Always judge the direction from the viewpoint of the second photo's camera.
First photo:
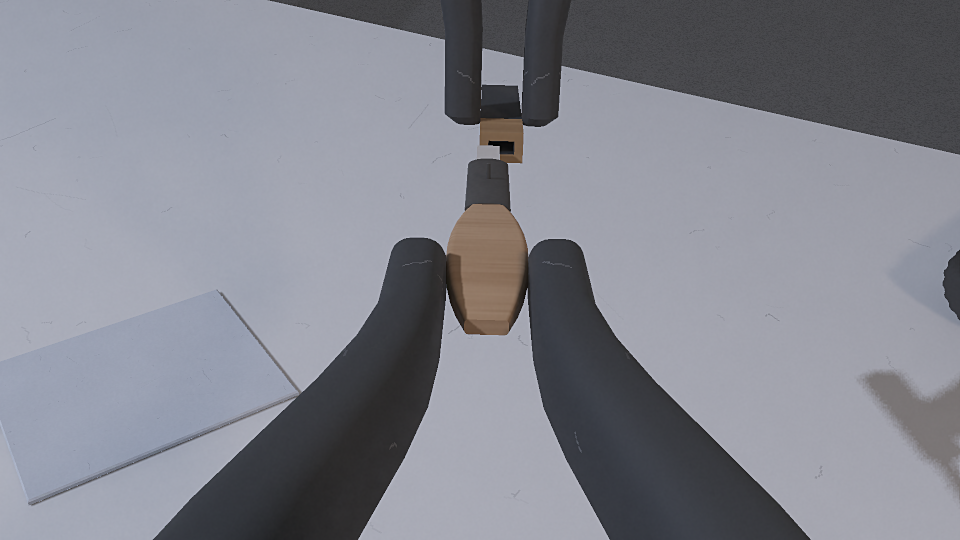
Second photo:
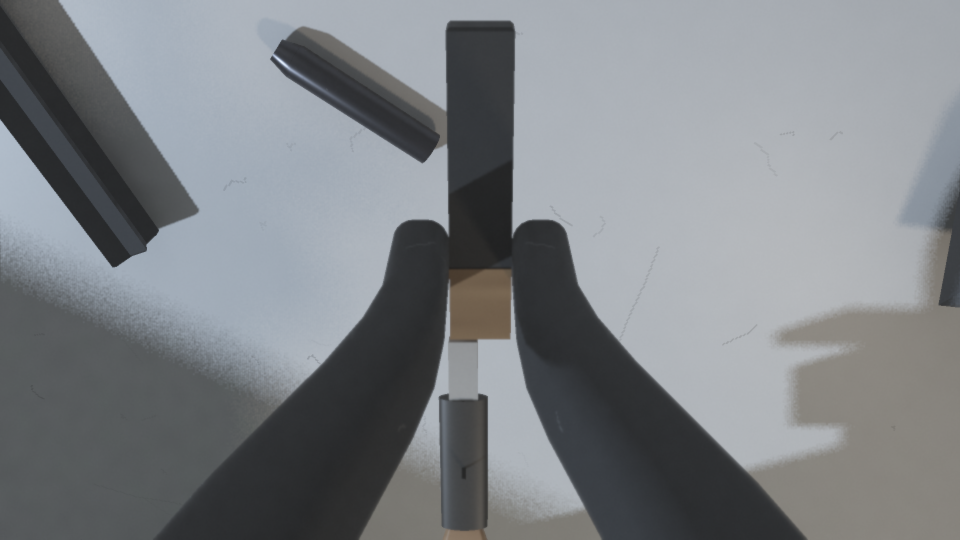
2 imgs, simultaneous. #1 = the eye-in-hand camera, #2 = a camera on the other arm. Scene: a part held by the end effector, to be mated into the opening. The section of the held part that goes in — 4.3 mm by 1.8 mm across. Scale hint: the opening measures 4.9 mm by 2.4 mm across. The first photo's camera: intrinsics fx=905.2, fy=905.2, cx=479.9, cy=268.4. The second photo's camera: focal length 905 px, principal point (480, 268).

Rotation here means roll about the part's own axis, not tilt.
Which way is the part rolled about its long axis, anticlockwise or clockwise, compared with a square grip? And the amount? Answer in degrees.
1.1 degrees anticlockwise
